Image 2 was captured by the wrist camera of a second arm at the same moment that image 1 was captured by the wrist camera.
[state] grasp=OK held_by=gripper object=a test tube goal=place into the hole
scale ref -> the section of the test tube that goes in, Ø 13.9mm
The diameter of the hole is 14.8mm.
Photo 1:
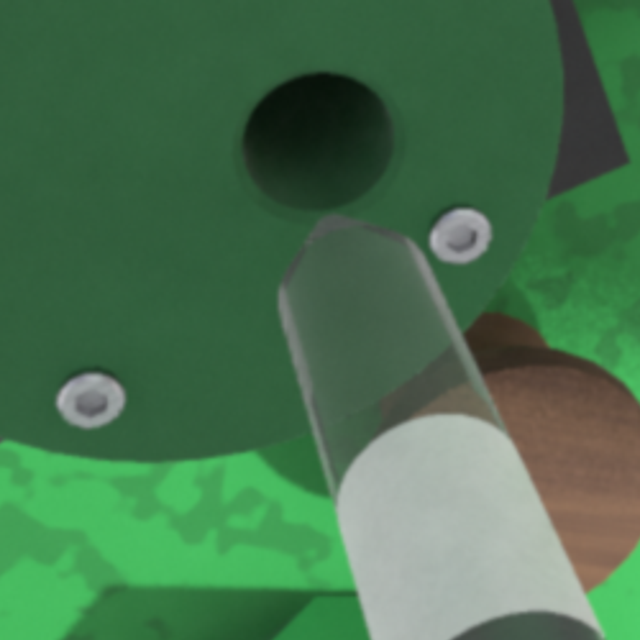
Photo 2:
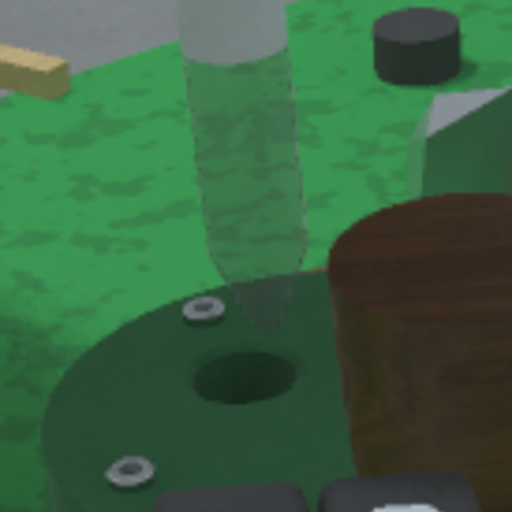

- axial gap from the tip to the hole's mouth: 3.5 mm
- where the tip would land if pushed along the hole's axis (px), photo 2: [269, 347]
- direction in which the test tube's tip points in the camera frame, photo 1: [-0.31, -0.40, 0.86]
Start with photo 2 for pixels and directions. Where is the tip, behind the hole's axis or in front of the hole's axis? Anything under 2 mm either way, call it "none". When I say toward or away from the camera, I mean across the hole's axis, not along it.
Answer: behind
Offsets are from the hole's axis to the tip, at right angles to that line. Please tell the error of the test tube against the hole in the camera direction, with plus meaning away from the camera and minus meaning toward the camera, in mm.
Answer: +6.2 mm
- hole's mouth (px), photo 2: [244, 372]
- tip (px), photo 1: [332, 230]
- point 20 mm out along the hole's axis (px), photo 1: [353, 241]
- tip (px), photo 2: [267, 326]
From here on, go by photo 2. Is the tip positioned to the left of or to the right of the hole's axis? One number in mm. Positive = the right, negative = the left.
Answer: 3.9
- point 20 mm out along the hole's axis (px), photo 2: [230, 245]
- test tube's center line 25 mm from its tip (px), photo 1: [384, 369]
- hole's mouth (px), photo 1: [320, 147]
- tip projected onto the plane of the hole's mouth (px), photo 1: [327, 214]
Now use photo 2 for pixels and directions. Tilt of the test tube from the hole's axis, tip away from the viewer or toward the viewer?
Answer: toward
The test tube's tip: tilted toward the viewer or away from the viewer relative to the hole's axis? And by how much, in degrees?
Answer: 1.6° toward
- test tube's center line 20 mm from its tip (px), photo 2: [252, 197]
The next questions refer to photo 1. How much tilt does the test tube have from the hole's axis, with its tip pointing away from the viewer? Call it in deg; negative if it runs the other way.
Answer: -1.2
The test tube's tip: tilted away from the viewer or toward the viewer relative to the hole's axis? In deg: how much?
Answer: 1.2° toward
